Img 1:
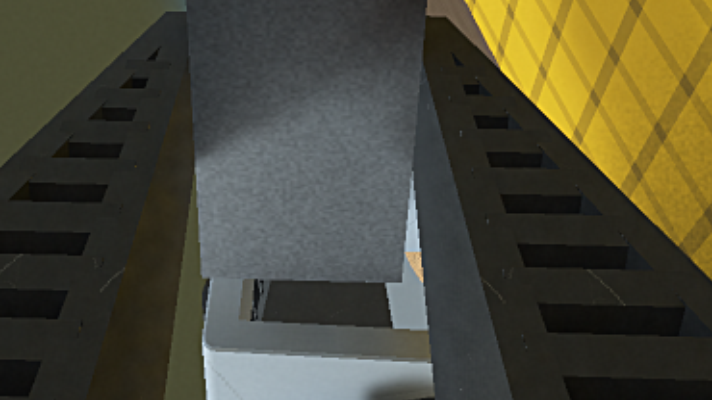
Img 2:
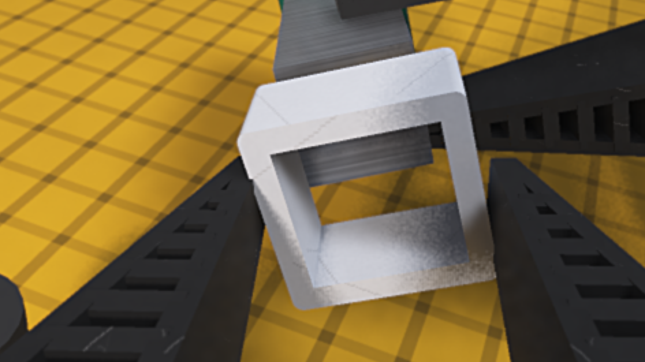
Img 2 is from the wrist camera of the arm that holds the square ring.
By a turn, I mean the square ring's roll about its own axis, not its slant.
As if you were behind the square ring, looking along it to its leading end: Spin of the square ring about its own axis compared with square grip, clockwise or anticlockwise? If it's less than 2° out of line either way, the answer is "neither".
Anticlockwise

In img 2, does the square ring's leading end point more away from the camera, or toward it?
Away

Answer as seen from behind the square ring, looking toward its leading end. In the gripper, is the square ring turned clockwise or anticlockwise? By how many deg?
13° anticlockwise
